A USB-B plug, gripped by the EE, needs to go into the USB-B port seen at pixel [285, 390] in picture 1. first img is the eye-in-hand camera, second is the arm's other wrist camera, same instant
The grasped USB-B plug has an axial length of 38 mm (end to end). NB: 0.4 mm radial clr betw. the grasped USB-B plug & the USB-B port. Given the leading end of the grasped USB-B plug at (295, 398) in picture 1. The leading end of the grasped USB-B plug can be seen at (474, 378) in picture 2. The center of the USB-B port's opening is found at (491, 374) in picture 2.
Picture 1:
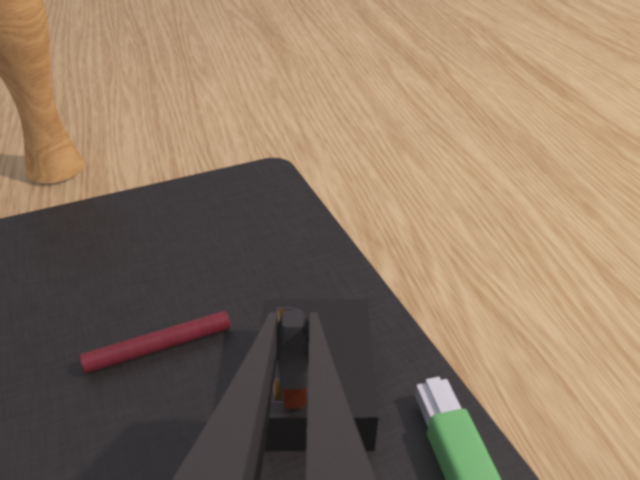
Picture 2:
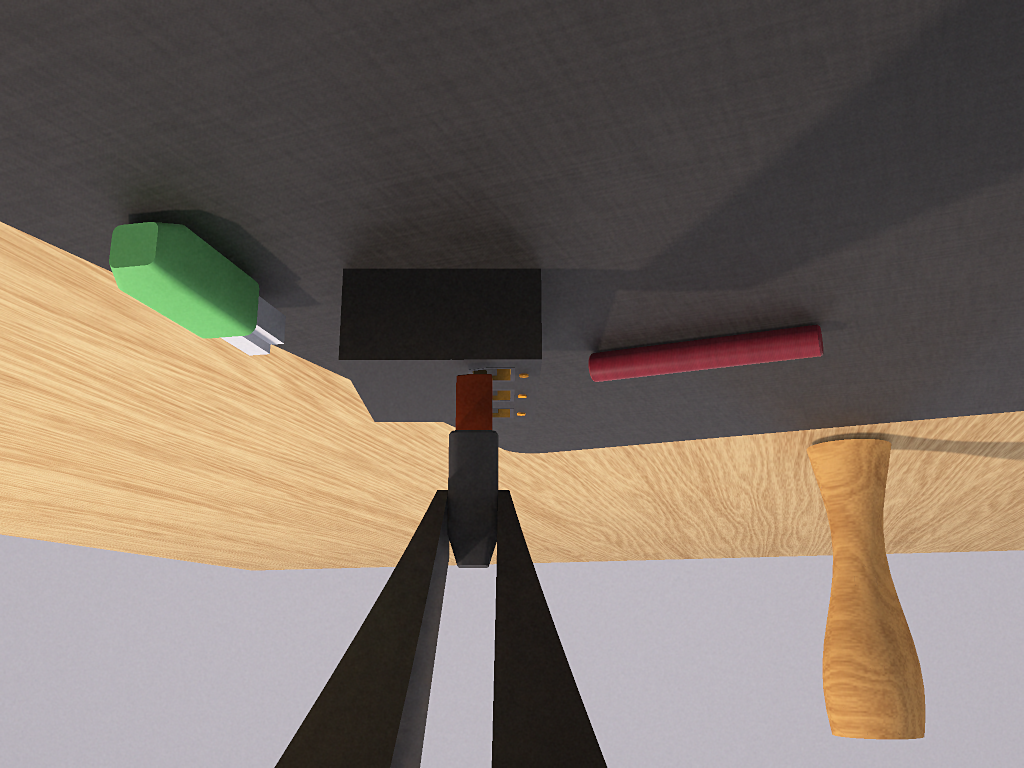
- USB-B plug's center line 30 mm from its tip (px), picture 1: (293, 337)
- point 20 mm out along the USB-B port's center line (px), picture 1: (283, 351)
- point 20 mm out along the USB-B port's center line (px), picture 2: (491, 467)
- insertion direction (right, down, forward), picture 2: [0.00, -0.96, 0.27]
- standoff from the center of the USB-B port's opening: 2.4 mm
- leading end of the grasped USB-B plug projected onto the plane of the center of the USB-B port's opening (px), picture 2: (474, 367)
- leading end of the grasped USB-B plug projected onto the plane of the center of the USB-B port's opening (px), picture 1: (295, 403)
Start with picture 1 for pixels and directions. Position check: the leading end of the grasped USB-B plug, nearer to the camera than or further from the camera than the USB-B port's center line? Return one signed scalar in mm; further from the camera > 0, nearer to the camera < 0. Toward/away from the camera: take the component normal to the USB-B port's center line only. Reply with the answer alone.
-5.6
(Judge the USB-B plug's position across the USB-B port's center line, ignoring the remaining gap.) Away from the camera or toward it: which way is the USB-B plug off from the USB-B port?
toward
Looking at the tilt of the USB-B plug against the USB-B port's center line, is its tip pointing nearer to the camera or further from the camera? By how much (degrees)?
0°
